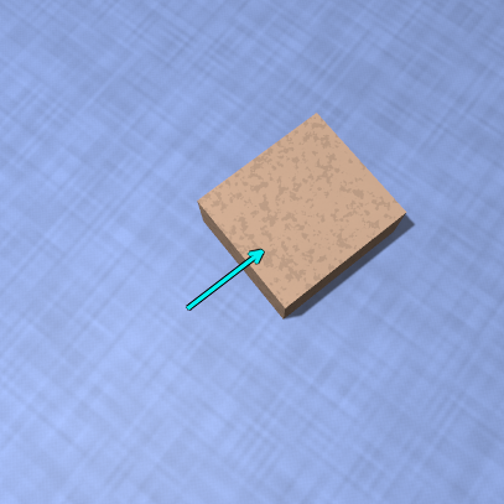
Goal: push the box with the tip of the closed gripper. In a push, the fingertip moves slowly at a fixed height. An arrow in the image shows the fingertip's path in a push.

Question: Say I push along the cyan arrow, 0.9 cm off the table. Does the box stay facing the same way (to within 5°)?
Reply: Yes

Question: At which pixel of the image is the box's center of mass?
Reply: (299, 216)

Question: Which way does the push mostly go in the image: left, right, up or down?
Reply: right

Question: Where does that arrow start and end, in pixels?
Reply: From (188, 307) to (261, 251)
